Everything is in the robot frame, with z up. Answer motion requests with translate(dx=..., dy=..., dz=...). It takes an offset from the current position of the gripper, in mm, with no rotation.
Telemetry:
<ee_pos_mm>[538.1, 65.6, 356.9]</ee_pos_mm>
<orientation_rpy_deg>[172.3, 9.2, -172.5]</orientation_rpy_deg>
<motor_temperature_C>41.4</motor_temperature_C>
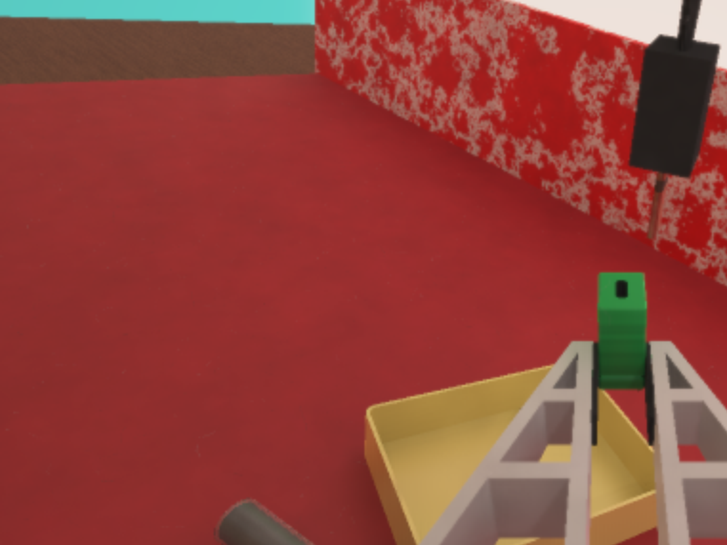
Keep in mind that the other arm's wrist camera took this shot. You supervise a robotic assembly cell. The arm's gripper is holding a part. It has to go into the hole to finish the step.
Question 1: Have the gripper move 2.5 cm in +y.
translate(dx=0.0, dy=25.0, dz=0.0)
